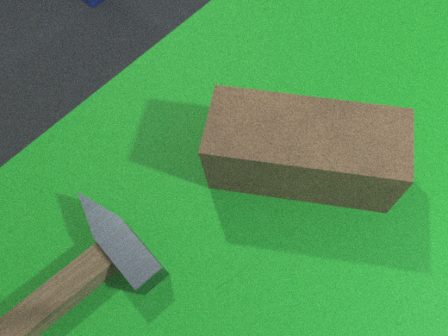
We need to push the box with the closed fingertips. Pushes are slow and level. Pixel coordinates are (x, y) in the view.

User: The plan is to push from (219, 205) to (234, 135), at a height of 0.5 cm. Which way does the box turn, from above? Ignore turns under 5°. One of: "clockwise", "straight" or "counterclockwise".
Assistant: clockwise
